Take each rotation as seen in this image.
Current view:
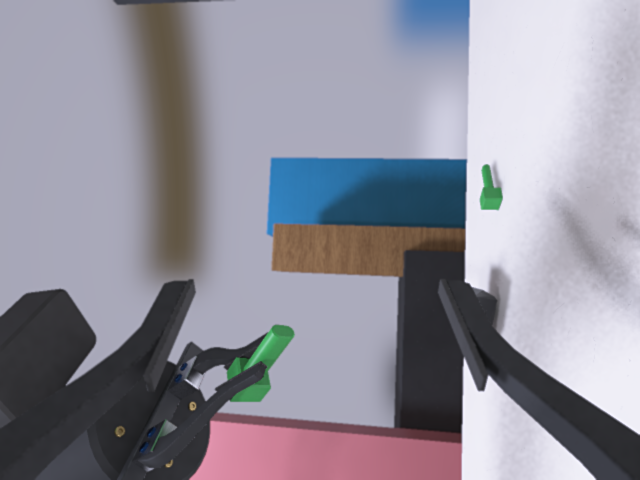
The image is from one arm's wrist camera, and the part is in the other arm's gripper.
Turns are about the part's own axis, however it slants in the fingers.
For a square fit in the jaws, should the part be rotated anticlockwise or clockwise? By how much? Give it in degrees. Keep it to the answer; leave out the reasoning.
24.5° clockwise

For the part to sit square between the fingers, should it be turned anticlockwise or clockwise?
clockwise
